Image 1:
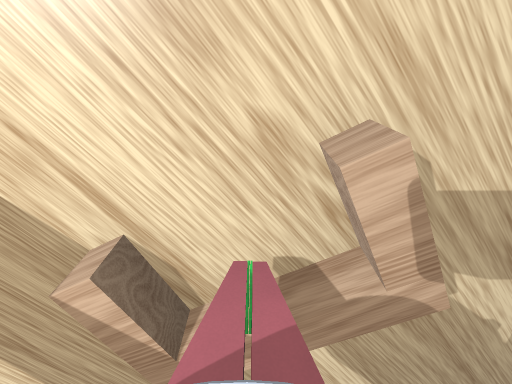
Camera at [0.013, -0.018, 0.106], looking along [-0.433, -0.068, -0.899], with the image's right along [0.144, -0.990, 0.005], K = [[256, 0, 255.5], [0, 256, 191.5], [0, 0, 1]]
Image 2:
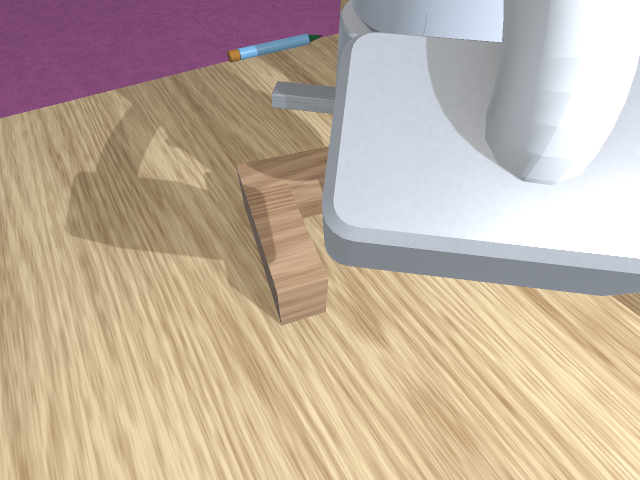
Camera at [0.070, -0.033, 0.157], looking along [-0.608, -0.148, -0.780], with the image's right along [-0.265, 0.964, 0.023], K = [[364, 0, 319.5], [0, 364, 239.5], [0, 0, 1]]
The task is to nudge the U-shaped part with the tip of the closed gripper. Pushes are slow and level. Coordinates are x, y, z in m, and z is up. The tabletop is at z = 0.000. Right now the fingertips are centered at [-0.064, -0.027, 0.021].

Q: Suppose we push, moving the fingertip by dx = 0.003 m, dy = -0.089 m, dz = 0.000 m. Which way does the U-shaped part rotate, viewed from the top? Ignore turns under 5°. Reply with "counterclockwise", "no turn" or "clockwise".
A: clockwise

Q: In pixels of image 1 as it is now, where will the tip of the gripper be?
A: [446, 283]
